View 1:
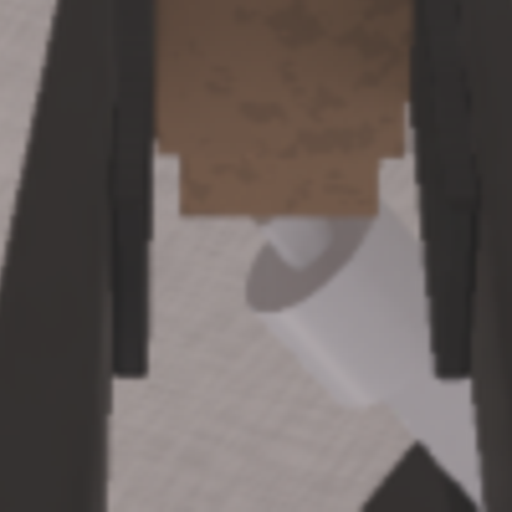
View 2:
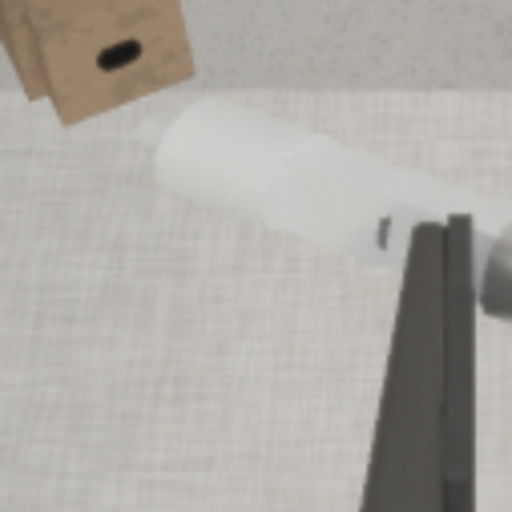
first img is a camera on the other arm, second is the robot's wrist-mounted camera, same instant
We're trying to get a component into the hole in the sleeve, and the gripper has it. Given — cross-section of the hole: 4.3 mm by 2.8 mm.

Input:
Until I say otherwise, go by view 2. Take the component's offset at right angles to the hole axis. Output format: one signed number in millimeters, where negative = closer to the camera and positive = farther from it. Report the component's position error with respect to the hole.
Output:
2.7
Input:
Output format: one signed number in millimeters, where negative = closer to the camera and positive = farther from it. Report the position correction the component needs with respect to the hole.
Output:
-2.7
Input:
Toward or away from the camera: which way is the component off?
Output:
Away from the camera
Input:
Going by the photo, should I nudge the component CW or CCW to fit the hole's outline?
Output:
Nudge it 27° CCW.
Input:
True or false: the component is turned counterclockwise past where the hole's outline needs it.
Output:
False
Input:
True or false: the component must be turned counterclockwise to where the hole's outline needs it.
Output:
True
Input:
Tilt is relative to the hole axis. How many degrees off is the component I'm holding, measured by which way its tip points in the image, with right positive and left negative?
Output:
-33°
